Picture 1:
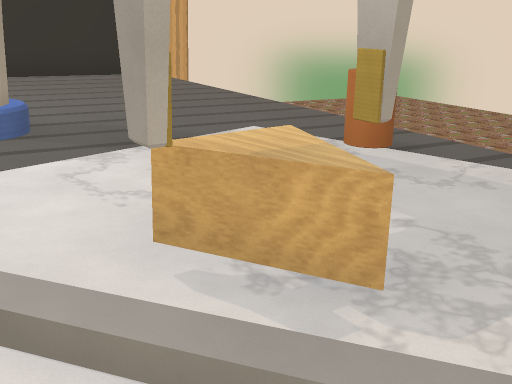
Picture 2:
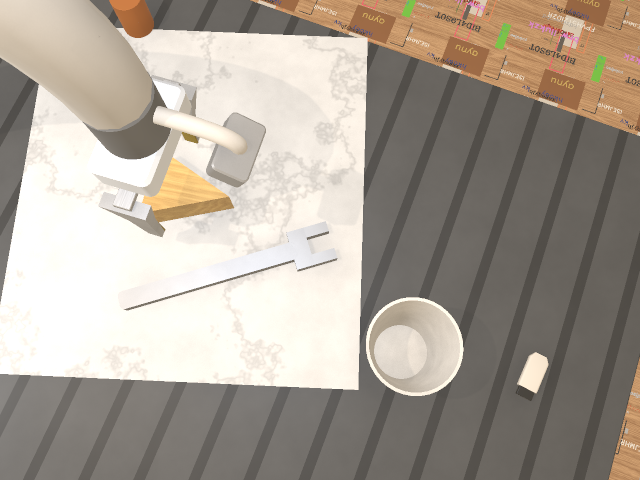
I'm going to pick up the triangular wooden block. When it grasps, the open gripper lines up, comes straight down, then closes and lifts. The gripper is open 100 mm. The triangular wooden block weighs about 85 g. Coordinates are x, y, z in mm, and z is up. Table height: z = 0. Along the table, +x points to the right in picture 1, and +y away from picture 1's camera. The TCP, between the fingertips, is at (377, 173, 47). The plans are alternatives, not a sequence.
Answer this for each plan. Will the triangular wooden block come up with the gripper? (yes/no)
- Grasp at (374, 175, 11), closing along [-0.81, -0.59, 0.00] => yes
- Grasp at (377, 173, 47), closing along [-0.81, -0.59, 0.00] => no
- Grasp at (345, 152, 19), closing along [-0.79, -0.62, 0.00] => no
